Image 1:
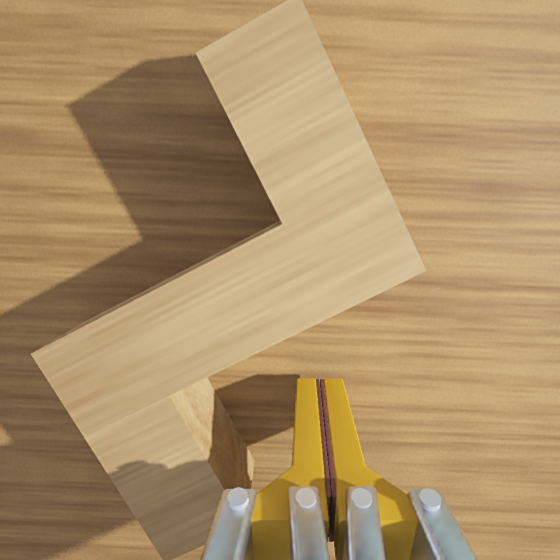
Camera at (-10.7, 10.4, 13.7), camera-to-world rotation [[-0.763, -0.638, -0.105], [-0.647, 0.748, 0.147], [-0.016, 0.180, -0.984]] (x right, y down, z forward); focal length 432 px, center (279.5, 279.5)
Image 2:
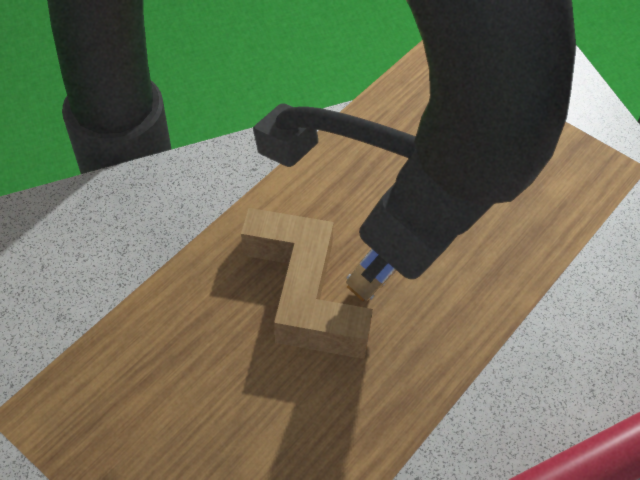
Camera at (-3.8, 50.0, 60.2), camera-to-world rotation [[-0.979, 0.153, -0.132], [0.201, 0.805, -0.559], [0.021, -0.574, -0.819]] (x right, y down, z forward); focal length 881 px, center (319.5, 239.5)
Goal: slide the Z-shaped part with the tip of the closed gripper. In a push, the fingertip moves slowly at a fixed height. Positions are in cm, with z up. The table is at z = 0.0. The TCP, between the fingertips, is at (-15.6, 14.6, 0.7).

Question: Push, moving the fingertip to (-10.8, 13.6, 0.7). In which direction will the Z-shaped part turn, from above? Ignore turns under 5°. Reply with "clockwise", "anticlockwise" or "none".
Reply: none
